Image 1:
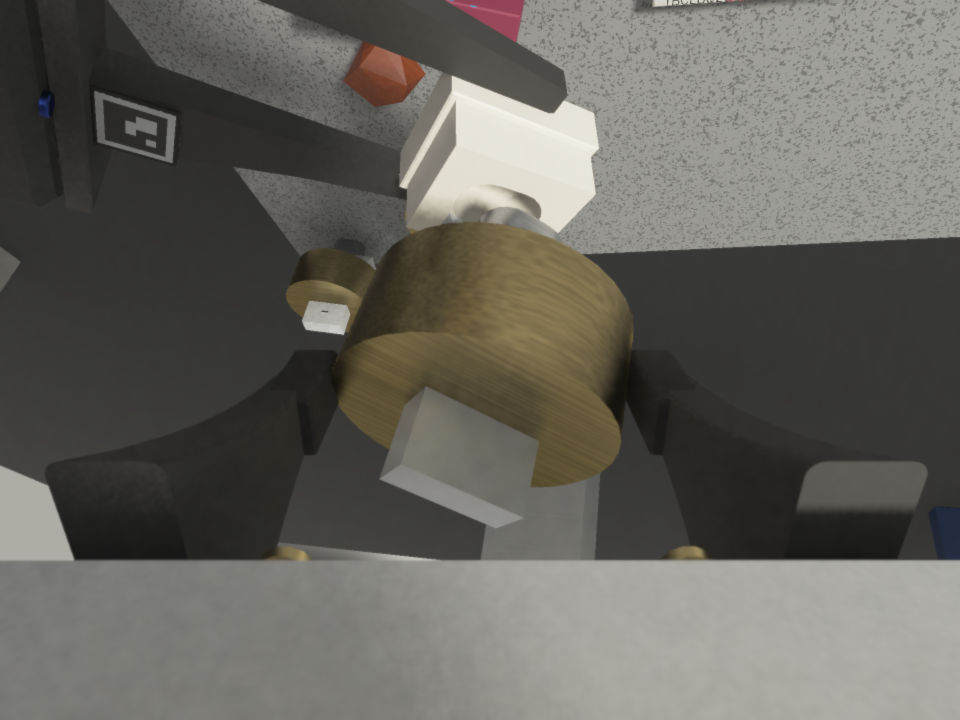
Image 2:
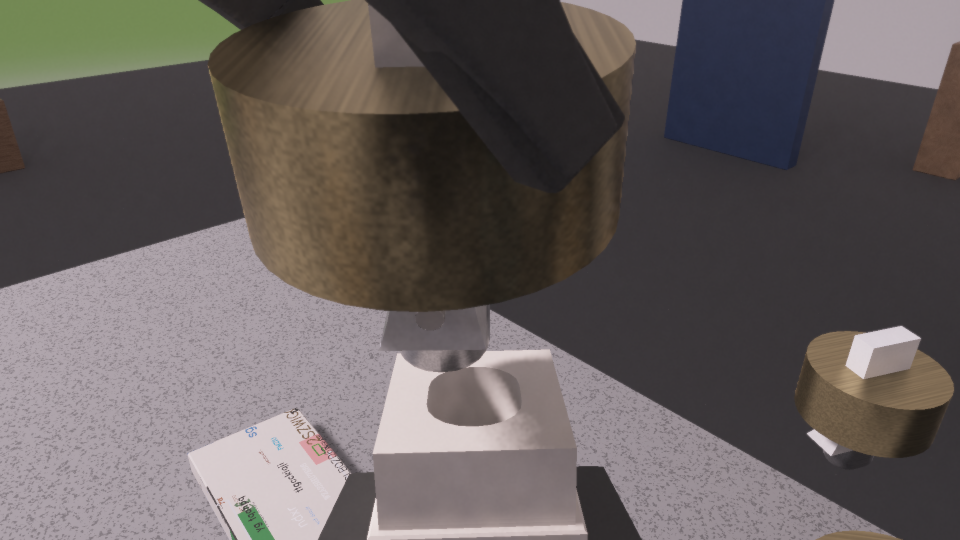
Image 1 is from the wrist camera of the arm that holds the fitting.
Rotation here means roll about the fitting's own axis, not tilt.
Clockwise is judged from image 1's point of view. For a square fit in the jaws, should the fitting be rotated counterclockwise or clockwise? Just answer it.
Counterclockwise

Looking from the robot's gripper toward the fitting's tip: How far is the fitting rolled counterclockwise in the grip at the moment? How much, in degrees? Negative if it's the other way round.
-29

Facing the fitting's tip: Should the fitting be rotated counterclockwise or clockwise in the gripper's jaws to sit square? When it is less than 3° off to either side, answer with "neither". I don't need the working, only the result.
Clockwise
